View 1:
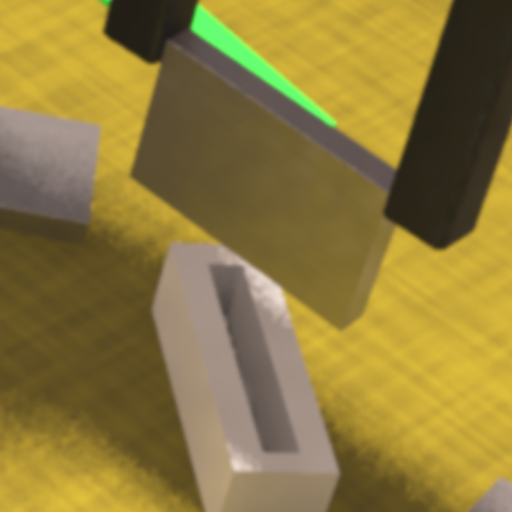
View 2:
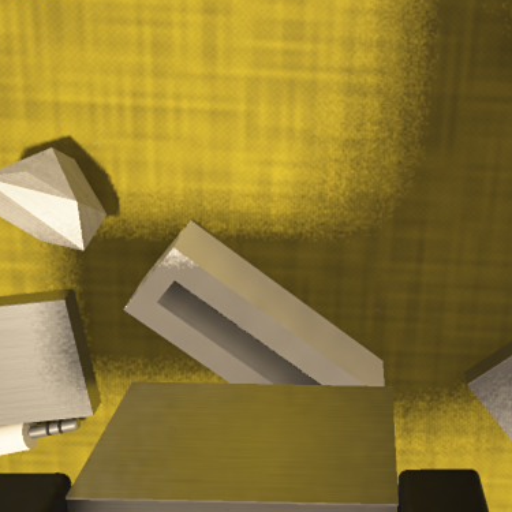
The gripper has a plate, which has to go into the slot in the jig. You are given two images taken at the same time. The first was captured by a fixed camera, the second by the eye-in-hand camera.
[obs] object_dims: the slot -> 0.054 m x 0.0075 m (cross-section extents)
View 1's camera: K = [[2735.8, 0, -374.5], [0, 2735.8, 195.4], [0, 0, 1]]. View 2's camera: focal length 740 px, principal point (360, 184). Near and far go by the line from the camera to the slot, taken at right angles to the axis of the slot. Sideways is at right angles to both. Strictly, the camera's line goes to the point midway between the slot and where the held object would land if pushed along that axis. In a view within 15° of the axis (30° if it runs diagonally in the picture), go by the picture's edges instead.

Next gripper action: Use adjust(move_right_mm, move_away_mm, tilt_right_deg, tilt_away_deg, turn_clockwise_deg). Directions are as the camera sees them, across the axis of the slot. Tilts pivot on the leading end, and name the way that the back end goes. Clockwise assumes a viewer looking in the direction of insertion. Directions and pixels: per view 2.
adjust(-3.6, 8.0, 1, 1, 39)
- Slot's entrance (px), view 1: (252, 355)
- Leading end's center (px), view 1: (242, 245)
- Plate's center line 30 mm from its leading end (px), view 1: (280, 128)
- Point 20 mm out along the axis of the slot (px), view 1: (275, 281)
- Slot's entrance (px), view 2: (255, 354)
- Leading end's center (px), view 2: (262, 397)
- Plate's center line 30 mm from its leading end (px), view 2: (237, 497)
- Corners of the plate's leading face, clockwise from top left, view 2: (132, 381), (392, 385), (391, 414), (134, 409)
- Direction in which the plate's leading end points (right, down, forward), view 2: [0.01, -0.28, 0.96]
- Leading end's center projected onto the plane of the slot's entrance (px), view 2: (276, 329)
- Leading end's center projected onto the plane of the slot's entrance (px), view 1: (209, 354)
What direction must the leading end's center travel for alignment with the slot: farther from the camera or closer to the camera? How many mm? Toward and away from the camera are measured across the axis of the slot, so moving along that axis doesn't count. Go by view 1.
Farther, 3.7 mm
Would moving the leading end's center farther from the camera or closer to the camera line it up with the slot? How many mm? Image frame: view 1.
Farther, 3.7 mm
